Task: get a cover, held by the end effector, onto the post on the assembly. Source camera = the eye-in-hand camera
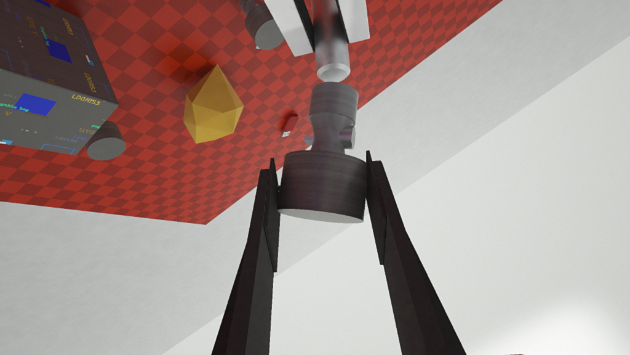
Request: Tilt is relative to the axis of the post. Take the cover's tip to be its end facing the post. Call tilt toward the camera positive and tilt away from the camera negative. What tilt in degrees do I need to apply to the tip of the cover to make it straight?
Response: -2.7°

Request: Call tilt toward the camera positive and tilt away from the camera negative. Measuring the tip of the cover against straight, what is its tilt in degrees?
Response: +2.7°

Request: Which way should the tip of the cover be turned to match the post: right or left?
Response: Left

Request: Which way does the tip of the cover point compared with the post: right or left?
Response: Right

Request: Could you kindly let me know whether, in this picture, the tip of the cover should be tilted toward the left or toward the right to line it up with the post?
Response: The tip should be tilted toward the left.

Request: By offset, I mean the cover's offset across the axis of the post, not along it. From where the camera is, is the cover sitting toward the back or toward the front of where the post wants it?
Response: back
